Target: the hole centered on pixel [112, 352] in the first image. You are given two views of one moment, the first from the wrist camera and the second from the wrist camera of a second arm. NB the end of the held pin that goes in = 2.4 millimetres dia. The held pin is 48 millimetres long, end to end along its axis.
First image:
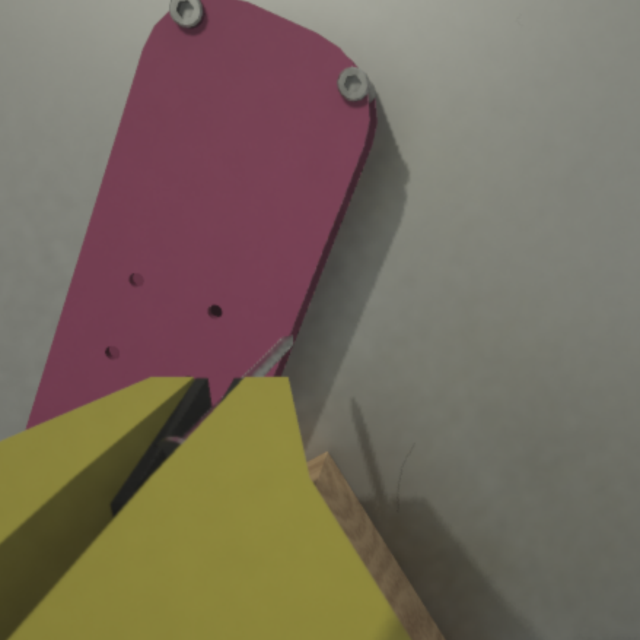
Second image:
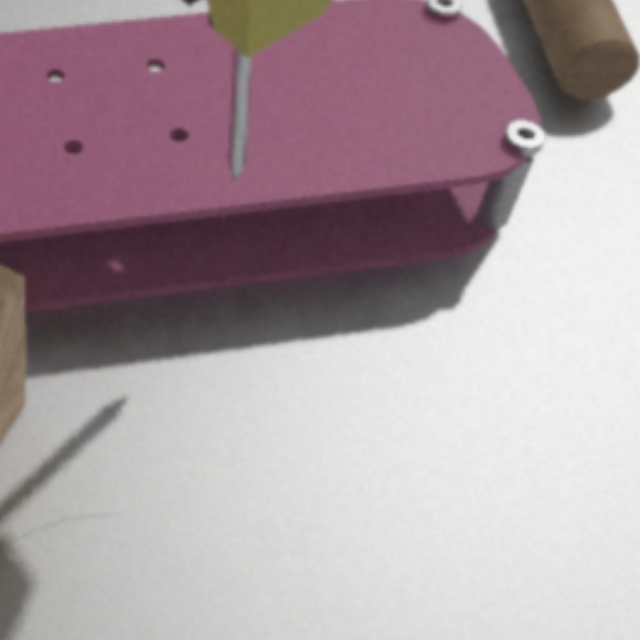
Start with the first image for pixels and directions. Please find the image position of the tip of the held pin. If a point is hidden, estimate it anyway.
[292, 336]
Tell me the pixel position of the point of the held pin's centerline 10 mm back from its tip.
[274, 354]
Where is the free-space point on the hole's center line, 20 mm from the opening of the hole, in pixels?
[56, 389]
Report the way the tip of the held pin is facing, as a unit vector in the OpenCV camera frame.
[0.09, -0.26, 0.96]
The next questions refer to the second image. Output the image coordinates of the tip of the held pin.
[235, 181]
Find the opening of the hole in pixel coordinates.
[55, 75]
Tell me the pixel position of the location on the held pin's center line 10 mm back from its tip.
[238, 125]
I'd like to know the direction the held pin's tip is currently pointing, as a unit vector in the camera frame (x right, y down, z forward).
[0.06, 0.73, 0.68]
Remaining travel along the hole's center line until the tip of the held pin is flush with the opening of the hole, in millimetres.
6 mm
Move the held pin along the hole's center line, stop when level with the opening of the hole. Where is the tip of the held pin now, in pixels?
[230, 212]
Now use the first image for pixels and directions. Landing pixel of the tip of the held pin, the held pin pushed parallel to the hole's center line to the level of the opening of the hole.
[298, 327]
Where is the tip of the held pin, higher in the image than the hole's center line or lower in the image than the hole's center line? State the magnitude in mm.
5 mm higher
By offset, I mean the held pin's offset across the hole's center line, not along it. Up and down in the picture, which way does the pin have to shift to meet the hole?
Down
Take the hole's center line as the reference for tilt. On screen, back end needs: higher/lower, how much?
Higher, 2°
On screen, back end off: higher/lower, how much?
Lower, 2°
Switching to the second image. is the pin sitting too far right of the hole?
yes
